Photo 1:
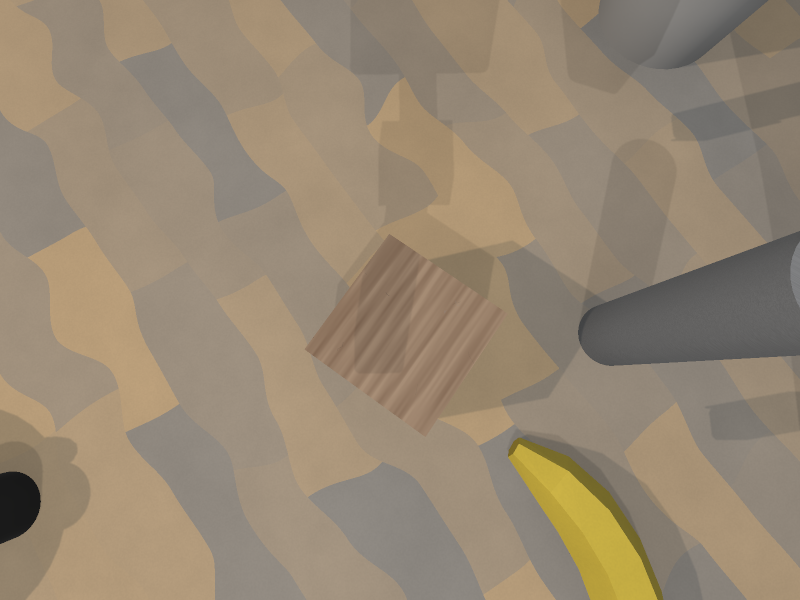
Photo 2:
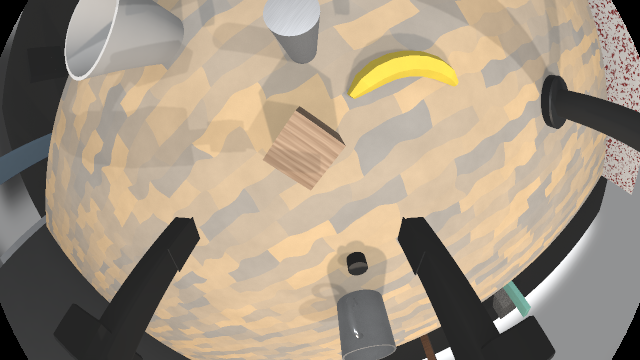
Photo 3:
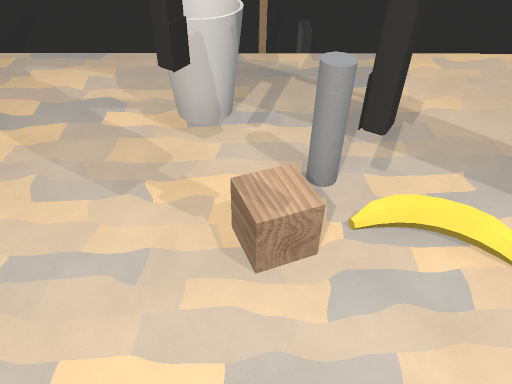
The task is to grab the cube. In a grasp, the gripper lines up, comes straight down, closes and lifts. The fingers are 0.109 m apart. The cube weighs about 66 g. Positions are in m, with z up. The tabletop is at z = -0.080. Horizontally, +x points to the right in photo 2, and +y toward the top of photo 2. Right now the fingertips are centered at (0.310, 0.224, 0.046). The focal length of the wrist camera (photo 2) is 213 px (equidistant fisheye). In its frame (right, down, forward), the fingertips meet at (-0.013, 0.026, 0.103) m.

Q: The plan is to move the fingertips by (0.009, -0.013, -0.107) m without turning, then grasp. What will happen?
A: It slips out as the fingers close.

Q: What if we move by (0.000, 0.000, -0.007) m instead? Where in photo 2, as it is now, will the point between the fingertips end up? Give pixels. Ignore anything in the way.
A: (295, 223)

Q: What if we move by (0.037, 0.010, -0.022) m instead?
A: (361, 192)

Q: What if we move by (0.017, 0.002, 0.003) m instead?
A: (328, 231)

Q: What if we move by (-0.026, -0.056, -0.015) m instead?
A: (265, 278)

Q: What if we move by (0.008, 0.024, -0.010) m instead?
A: (309, 178)

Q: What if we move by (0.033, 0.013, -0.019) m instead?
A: (355, 189)

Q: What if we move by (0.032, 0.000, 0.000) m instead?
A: (357, 230)

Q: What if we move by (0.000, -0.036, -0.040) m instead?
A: (301, 237)
